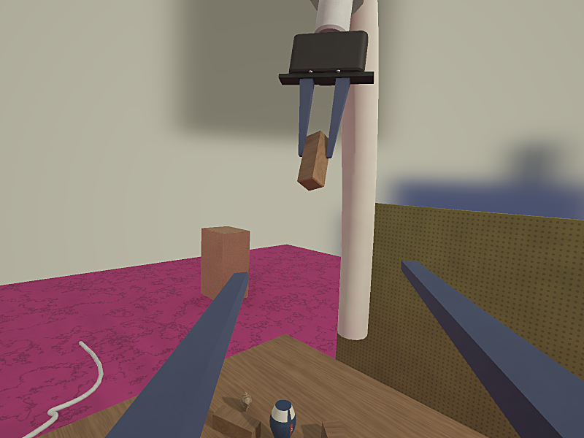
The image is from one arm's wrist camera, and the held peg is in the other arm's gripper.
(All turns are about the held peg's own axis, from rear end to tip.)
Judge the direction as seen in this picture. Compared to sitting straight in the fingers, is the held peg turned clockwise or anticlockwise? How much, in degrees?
29° anticlockwise
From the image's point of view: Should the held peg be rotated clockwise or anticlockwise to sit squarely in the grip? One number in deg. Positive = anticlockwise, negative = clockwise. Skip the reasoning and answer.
-29
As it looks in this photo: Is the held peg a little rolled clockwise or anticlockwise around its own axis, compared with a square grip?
anticlockwise
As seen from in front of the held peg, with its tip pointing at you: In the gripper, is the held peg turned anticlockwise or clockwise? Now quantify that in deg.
29° anticlockwise
